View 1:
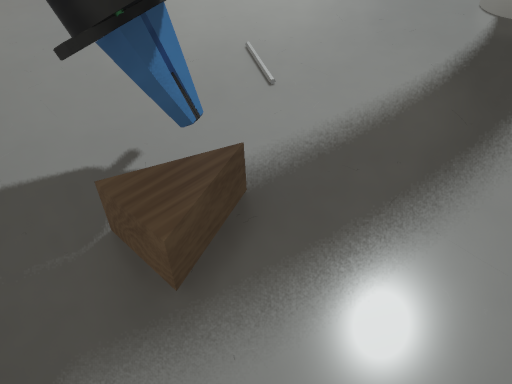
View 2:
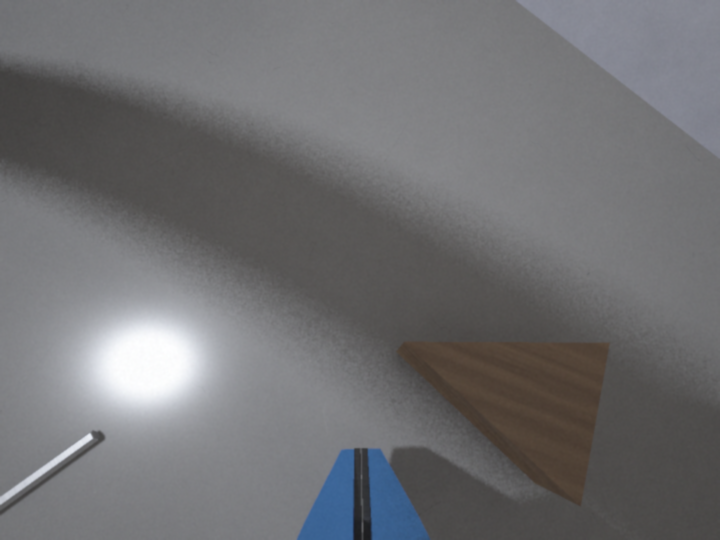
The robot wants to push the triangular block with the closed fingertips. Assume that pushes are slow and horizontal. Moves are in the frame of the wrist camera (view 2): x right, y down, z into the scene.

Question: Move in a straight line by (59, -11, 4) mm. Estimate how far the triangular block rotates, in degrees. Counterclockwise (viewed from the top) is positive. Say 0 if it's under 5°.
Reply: 20

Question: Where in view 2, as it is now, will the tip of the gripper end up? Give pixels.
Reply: (524, 422)

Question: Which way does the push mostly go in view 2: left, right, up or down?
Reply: right

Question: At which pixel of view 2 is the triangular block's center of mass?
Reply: (511, 392)

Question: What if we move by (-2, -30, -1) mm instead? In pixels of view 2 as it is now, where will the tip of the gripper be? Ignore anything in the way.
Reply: (354, 375)

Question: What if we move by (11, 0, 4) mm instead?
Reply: (390, 453)

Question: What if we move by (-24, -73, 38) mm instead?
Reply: (308, 255)
